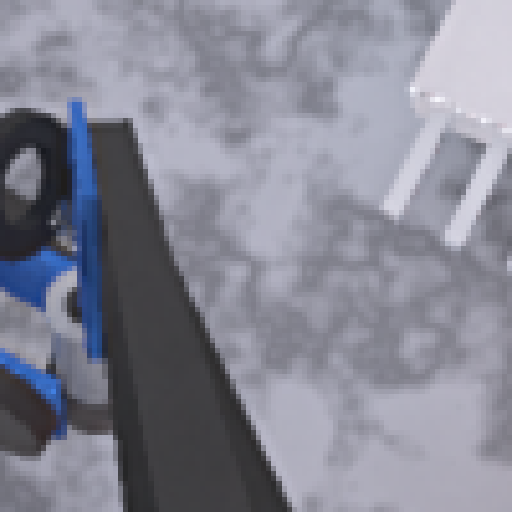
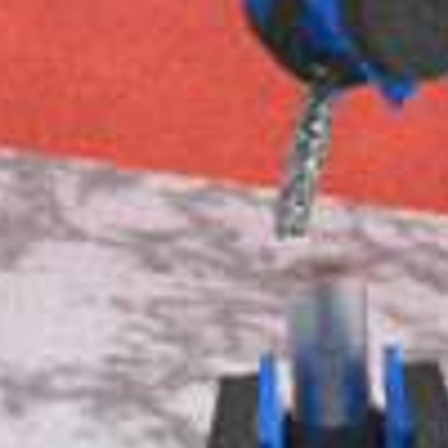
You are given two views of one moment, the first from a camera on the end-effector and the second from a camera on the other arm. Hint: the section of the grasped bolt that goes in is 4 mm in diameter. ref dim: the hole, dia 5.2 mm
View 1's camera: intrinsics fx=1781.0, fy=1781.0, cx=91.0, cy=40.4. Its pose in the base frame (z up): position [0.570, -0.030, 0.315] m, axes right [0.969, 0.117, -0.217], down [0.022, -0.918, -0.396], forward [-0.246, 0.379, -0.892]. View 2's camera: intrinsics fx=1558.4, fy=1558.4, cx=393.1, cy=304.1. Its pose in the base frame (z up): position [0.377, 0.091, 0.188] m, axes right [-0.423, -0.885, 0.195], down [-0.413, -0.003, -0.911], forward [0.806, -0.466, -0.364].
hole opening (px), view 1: (86, 303)
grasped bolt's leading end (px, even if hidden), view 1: (151, 290)
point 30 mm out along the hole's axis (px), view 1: (65, 165)
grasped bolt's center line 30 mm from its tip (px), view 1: (11, 177)
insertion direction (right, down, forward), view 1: [0.06, 0.57, 0.82]
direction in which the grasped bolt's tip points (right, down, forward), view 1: [0.48, 0.47, 0.74]
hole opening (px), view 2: (323, 269)
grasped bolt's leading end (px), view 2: (287, 232)
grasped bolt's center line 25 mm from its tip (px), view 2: (331, 45)
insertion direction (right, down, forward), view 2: [0.05, 0.94, 0.35]
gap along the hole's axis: 3 mm
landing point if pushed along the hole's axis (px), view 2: (289, 253)
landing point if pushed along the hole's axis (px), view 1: (151, 300)
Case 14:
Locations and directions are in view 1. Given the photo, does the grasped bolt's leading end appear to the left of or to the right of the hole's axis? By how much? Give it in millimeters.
right, 7 mm
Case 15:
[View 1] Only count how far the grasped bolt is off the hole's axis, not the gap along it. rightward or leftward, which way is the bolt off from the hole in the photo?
rightward
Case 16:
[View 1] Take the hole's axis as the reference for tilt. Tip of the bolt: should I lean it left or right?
Left.
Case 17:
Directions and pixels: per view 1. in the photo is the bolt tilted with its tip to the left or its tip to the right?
right
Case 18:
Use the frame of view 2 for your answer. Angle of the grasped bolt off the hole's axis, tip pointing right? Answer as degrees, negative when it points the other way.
-14
